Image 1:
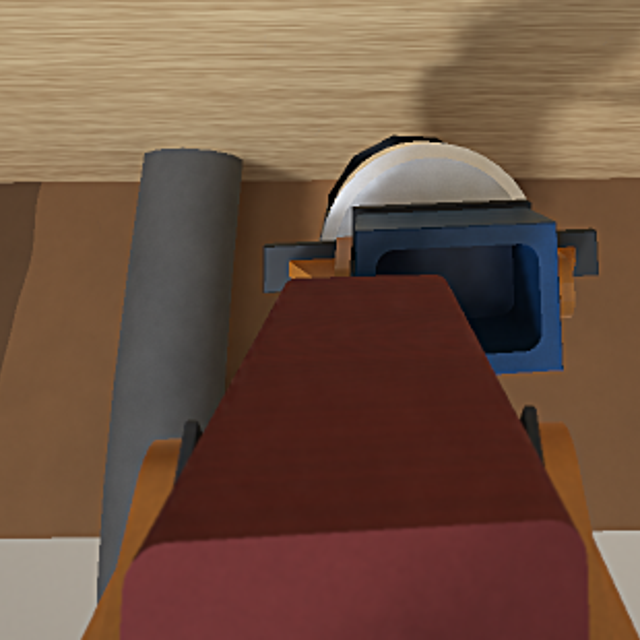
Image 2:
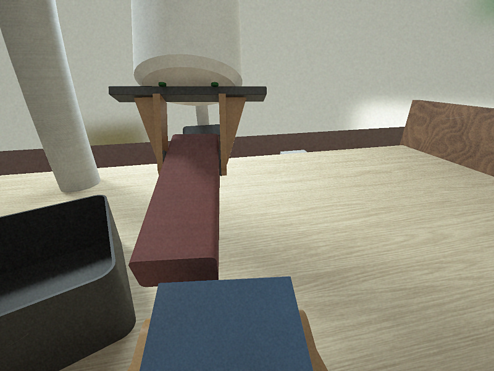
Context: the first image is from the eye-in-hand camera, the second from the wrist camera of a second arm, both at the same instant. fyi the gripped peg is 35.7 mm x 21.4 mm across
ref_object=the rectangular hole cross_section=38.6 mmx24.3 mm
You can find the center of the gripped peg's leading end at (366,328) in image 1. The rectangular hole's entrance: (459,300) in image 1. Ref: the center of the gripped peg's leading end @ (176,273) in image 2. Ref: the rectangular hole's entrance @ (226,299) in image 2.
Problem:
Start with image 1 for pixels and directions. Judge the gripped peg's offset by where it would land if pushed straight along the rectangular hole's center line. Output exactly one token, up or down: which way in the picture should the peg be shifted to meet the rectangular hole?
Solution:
up

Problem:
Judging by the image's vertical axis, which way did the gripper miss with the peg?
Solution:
Down

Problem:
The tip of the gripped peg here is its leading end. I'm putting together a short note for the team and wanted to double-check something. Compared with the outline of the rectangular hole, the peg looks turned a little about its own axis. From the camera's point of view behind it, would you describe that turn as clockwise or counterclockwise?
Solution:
Clockwise

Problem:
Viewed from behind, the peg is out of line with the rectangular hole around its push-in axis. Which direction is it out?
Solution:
Clockwise

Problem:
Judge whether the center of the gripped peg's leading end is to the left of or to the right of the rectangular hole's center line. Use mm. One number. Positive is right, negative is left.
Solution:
-21.5

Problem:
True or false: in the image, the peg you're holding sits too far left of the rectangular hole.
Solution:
True

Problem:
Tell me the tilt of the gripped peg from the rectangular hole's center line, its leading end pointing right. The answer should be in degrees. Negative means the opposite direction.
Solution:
0

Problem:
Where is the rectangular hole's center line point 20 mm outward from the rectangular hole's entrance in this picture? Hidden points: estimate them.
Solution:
(470,321)

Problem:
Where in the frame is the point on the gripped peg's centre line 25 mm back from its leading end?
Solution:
(365,362)

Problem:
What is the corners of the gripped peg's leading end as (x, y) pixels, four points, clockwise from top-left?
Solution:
(282,278), (448,274), (448,378), (279,384)

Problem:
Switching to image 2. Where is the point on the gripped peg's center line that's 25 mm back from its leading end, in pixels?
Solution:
(183,227)

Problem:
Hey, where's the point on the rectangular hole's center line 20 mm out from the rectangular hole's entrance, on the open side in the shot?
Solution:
(225,256)

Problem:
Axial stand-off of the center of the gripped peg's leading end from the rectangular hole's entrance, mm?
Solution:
11.5 mm

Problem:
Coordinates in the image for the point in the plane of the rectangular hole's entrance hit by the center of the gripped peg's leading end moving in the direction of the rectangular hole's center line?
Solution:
(172,300)

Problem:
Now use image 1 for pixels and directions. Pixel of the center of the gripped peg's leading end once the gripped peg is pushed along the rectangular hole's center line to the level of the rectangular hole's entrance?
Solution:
(366,315)
